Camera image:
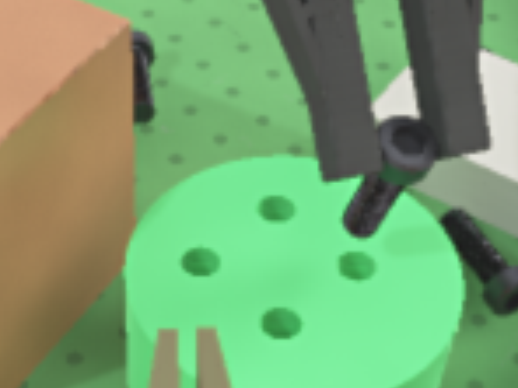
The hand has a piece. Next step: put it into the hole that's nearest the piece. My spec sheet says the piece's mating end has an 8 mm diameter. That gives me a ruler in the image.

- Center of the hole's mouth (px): (356, 265)
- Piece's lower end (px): (359, 223)
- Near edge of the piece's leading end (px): (355, 238)
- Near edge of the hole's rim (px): (353, 280)
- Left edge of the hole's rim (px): (336, 262)
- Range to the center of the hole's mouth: 25.7 cm
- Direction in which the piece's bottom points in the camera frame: [-0.17, 0.39, 0.90]
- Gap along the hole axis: 10.5 mm
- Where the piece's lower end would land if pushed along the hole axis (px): (353, 258)
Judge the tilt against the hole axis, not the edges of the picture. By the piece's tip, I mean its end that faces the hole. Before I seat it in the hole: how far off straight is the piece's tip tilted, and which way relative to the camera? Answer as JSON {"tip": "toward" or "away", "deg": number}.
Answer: {"tip": "away", "deg": 13}
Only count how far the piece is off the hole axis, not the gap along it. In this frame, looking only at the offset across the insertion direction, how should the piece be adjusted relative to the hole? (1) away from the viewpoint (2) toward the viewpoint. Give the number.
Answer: 2
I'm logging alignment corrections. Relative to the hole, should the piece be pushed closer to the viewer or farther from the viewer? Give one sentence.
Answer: It should be pushed closer to the viewer.
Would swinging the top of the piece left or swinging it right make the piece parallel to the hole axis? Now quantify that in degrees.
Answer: 12° left
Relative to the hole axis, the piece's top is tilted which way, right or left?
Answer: Right
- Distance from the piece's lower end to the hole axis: 2.1 mm
